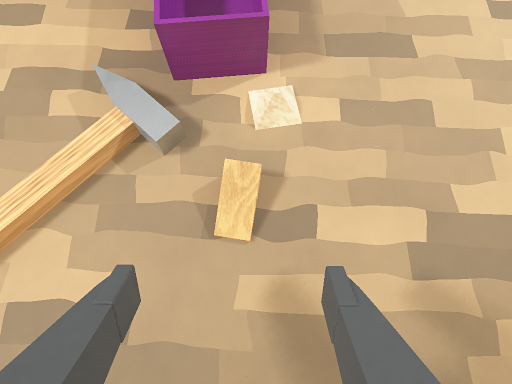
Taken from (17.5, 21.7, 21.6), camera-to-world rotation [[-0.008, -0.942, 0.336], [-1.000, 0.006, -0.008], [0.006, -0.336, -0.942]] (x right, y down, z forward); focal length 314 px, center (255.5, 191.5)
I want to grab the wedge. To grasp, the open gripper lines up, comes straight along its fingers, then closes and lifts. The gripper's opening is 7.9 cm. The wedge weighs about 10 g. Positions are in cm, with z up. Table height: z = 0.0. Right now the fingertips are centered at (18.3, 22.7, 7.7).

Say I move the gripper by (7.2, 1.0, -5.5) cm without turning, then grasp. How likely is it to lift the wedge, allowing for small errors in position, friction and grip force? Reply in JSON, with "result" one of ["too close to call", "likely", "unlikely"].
{"result": "too close to call"}

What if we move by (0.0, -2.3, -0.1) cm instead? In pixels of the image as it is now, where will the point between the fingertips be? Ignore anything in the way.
(283, 283)

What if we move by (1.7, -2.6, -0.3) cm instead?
(289, 245)

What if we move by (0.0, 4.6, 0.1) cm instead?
(121, 284)
